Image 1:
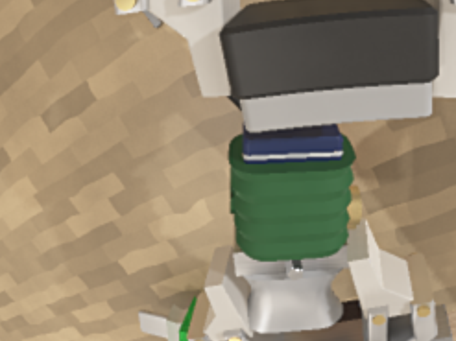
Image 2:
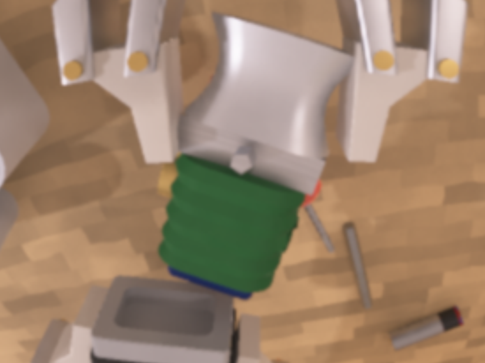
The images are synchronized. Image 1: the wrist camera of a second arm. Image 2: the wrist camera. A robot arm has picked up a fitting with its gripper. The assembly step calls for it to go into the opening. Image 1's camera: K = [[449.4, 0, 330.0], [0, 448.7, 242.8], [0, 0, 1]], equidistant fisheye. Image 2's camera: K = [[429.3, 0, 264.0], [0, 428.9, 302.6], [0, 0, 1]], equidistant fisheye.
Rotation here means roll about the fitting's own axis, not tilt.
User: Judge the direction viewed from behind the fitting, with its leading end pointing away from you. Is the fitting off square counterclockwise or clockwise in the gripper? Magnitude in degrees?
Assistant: 10° clockwise
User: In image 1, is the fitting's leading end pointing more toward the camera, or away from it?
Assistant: Toward
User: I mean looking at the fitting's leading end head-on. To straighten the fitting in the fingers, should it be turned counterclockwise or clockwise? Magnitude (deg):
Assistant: 10° clockwise
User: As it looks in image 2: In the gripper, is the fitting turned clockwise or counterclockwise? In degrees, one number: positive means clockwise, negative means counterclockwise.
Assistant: 10
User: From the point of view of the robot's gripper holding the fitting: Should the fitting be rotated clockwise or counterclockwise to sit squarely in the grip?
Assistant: Counterclockwise
